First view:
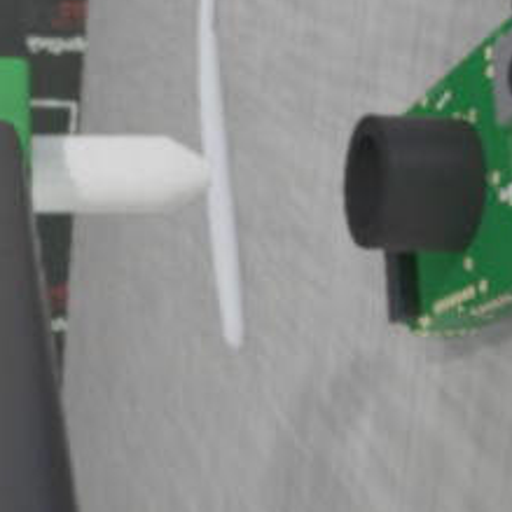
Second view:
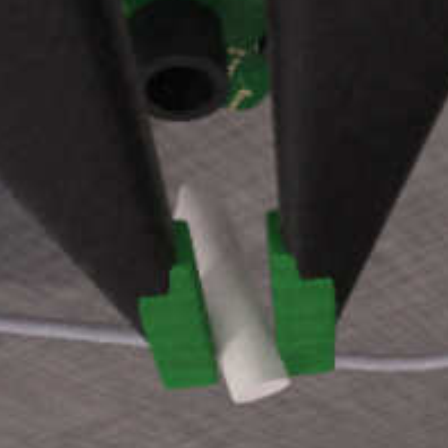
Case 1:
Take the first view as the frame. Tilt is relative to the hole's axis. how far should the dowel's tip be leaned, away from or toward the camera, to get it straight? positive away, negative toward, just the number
+16°
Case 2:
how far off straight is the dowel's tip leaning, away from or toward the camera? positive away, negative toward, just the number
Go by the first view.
-16°
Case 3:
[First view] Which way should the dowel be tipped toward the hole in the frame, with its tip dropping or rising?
dropping
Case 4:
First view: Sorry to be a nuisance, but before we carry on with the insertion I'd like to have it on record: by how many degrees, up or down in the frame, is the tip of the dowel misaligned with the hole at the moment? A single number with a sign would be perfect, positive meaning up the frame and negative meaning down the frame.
+2°
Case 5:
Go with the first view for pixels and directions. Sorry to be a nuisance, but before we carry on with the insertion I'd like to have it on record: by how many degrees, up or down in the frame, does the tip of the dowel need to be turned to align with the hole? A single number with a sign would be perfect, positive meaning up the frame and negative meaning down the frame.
-2°
